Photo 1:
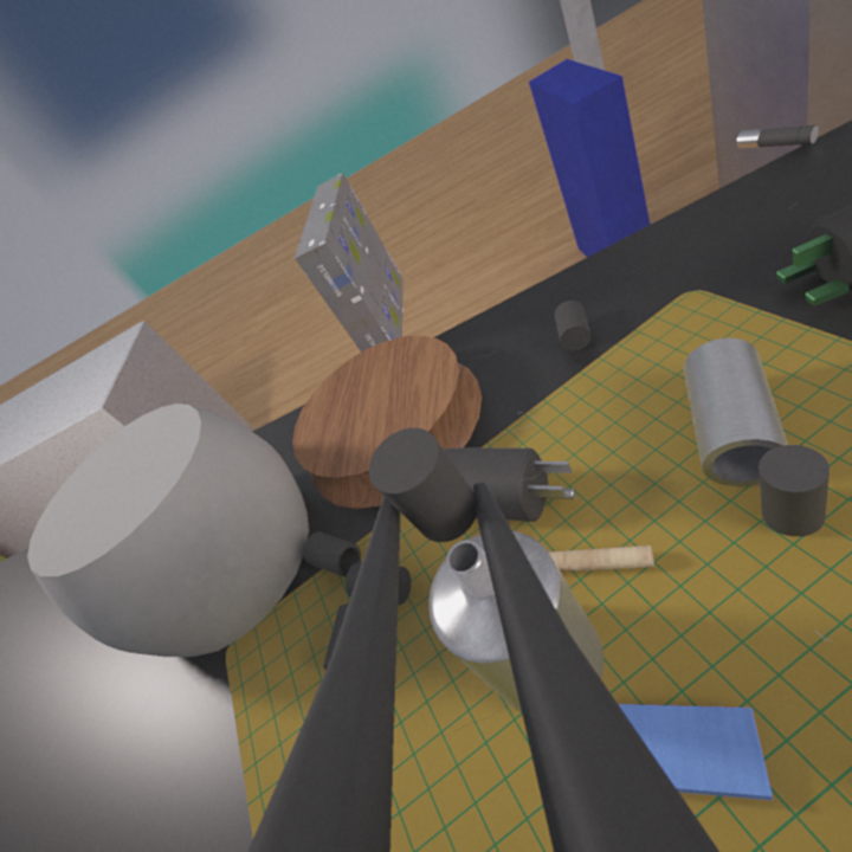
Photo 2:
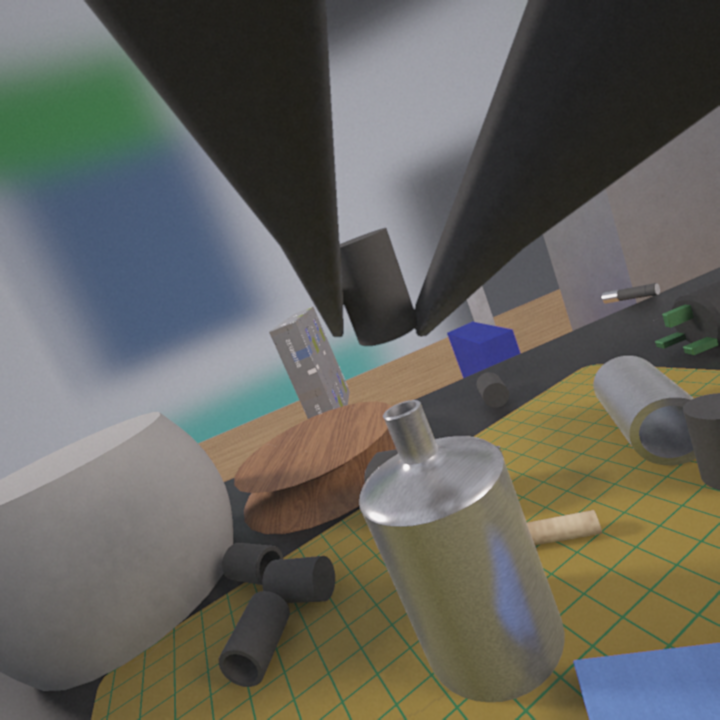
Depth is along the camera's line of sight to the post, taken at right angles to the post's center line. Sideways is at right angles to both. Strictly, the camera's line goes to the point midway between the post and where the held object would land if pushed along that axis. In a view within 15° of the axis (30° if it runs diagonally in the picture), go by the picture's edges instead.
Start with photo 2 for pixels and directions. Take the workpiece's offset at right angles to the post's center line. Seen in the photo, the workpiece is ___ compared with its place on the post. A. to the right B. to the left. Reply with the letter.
A

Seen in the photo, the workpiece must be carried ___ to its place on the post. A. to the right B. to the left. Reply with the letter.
B

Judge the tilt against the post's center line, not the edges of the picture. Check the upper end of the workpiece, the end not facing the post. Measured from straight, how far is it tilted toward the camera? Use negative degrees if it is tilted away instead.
6°
